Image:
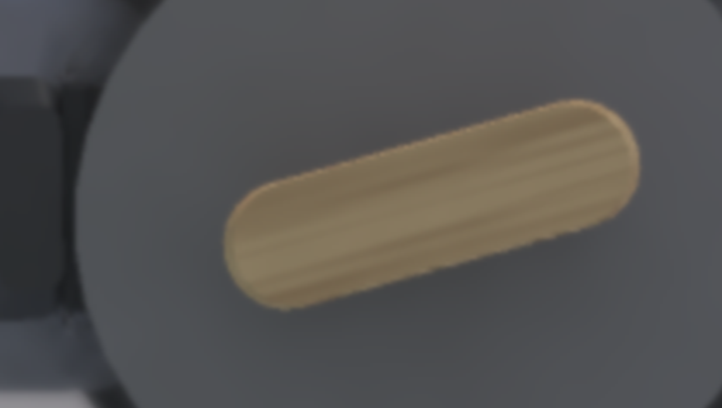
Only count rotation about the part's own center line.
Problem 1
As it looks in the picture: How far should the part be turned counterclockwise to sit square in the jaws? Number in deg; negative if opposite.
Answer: -15

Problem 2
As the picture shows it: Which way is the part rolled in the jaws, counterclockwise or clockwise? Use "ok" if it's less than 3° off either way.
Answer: counterclockwise

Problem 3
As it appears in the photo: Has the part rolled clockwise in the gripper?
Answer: no

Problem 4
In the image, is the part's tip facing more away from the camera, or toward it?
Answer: toward

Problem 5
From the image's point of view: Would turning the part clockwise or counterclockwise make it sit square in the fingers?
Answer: clockwise
